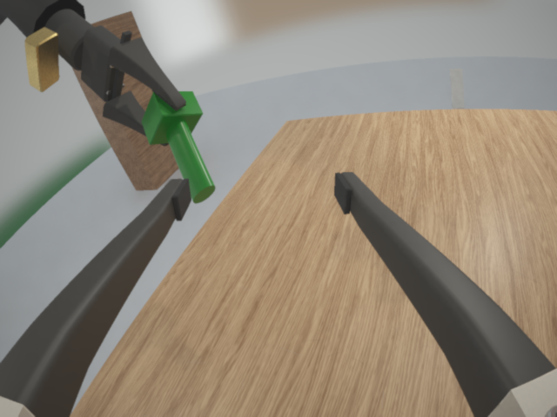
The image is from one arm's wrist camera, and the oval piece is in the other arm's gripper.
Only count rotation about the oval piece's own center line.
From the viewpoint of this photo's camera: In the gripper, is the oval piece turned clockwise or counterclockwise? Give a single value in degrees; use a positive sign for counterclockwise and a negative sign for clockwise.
-6
